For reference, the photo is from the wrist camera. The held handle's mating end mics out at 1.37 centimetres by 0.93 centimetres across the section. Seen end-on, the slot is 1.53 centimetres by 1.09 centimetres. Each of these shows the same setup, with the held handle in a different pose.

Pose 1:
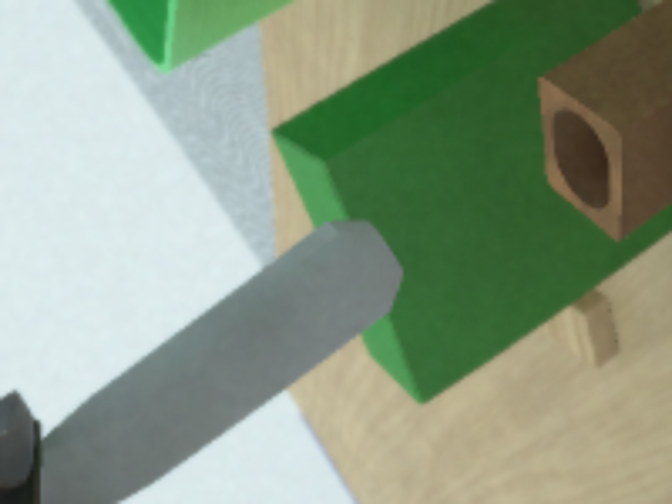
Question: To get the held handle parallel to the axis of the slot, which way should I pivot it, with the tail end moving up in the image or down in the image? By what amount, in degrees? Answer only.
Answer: up, 5°

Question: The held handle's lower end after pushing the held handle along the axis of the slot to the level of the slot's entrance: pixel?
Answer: (562, 132)

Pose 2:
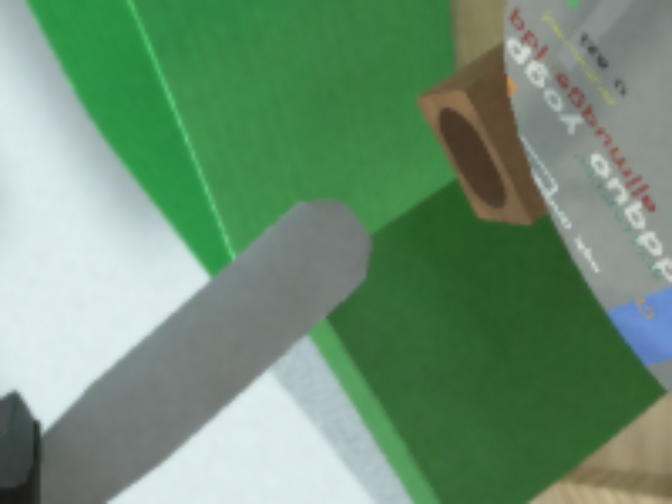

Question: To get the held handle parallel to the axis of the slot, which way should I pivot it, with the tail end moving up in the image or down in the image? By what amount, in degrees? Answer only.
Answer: up, 8°

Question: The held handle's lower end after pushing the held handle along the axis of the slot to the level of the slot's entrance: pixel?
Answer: (451, 156)

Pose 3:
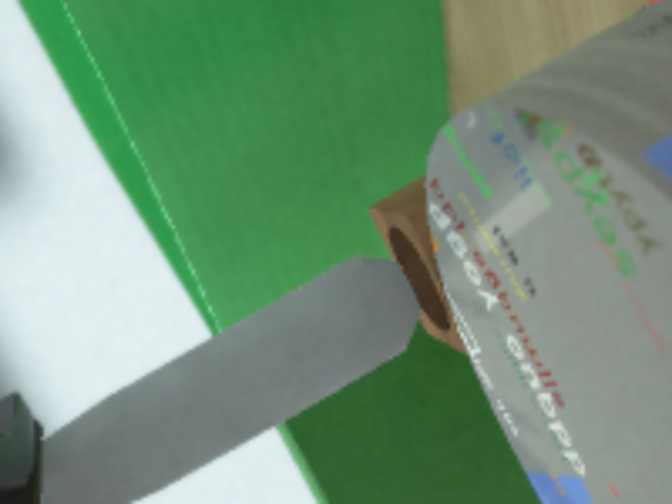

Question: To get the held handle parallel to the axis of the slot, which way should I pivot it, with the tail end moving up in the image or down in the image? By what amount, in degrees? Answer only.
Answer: 0°

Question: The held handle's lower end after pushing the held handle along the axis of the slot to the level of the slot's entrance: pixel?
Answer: (418, 279)

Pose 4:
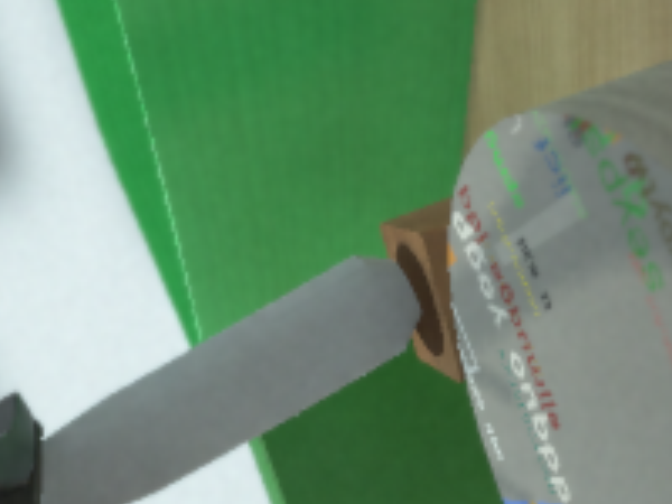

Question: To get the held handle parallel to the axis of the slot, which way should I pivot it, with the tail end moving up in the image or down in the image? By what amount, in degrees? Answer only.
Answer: up, 9°

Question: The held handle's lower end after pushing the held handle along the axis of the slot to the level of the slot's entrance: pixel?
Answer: (415, 283)

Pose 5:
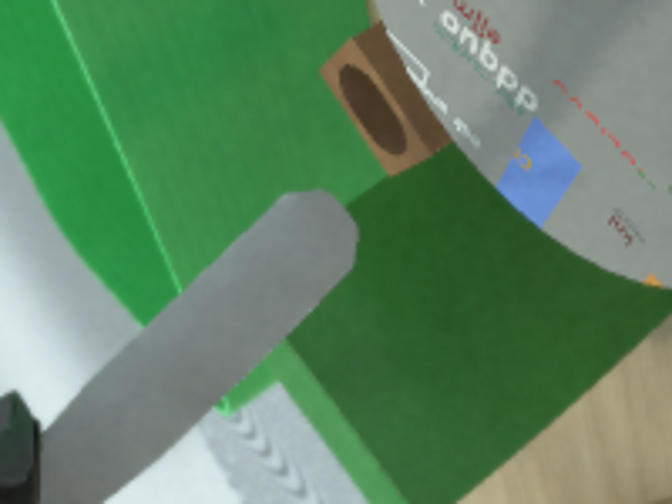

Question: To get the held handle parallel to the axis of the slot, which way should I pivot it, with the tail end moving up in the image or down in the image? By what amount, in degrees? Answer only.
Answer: up, 9°

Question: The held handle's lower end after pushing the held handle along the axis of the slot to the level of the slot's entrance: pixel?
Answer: (417, 156)

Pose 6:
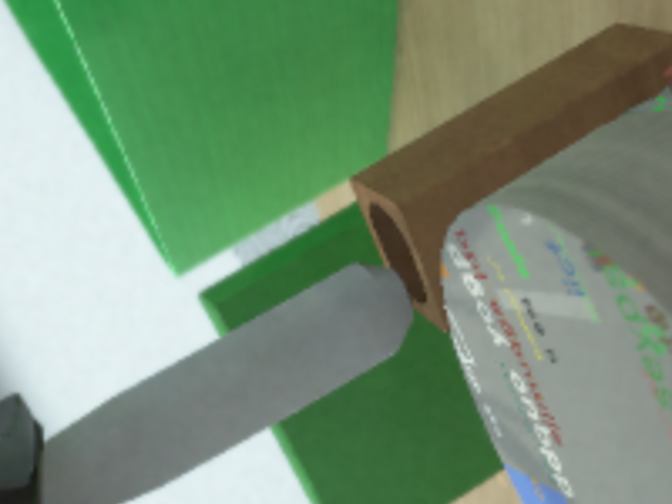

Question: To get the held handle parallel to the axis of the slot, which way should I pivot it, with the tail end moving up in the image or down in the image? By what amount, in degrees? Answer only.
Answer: down, 1°

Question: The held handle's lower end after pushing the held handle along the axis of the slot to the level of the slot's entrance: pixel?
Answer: (408, 288)

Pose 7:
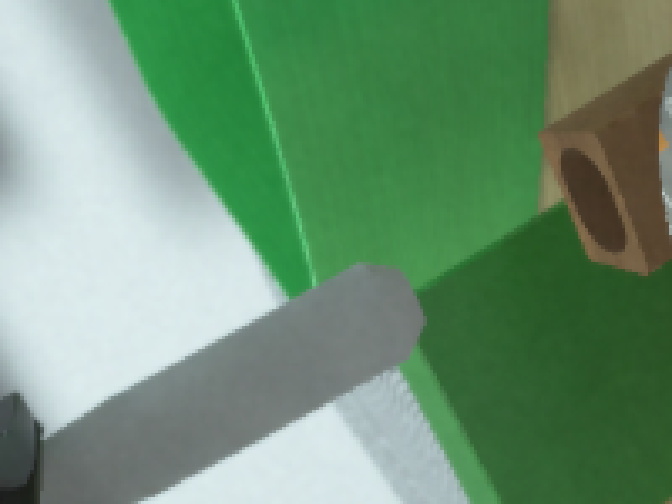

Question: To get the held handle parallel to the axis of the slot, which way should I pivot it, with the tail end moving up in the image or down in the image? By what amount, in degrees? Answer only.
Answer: down, 1°

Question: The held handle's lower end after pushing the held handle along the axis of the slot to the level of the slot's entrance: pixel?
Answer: (574, 195)

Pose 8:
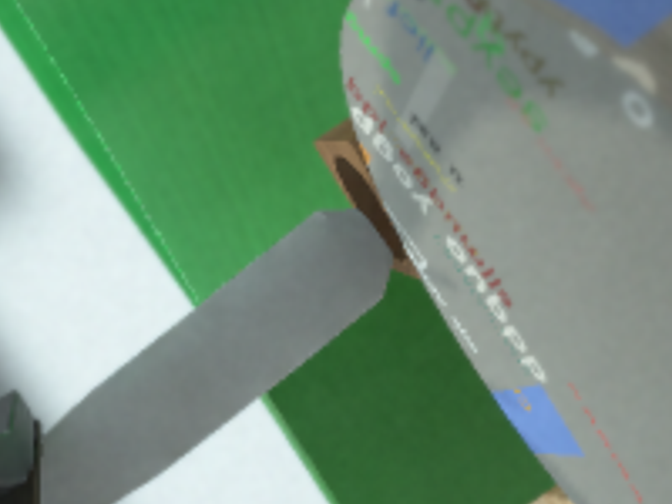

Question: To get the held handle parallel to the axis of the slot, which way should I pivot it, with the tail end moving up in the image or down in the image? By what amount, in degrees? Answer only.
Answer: up, 4°

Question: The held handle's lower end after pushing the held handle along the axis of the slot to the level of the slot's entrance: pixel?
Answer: (378, 231)
